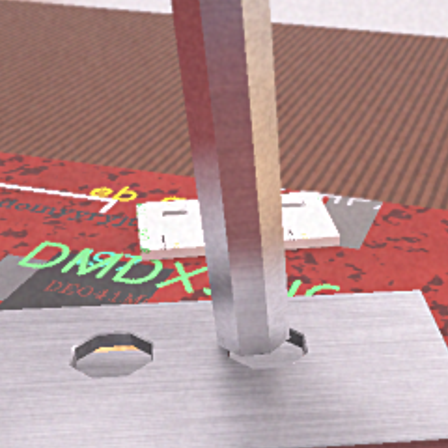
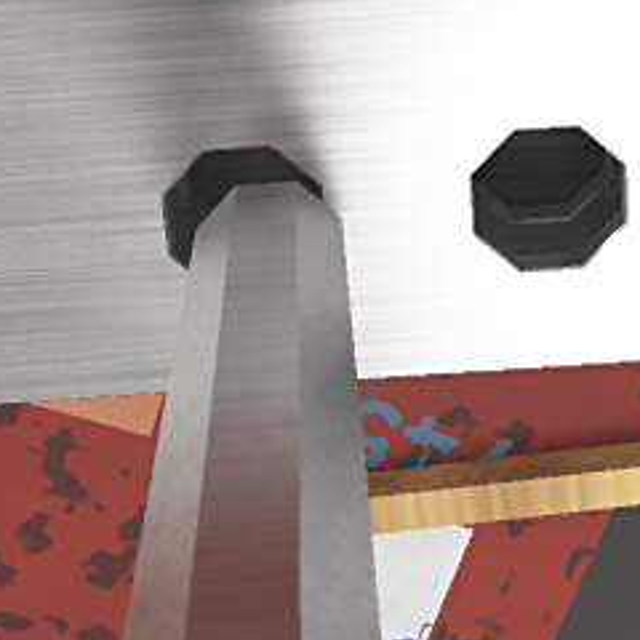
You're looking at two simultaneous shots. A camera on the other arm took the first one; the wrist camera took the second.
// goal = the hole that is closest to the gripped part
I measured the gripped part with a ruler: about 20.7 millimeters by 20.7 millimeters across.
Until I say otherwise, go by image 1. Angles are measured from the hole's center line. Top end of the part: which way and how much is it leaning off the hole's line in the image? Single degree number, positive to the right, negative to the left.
-3°
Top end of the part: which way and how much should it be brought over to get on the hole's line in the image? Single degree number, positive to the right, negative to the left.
3°
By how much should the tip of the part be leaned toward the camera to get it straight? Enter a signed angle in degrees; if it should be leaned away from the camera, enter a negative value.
6°
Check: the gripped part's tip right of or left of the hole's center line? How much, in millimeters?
3.9 mm left
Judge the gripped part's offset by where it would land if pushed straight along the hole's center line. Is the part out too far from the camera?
Yes
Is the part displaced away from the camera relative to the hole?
Yes
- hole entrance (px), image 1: (266, 345)
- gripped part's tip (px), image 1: (253, 333)
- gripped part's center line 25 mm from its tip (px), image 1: (246, 260)
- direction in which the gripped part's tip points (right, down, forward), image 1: [0.04, 0.72, 0.69]
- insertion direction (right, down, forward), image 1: [-0.01, 0.79, 0.61]
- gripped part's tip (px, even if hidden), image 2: (271, 250)
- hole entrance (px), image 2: (244, 220)
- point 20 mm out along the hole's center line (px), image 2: (231, 285)
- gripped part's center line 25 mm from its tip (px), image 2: (269, 320)
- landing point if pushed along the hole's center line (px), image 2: (272, 246)
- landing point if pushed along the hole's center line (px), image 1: (253, 337)
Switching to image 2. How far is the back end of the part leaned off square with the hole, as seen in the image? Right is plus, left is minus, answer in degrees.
2°
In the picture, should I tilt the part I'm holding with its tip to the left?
No
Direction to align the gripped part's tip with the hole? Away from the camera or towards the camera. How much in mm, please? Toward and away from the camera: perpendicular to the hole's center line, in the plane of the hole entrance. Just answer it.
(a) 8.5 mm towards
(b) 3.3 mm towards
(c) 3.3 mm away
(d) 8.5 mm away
b
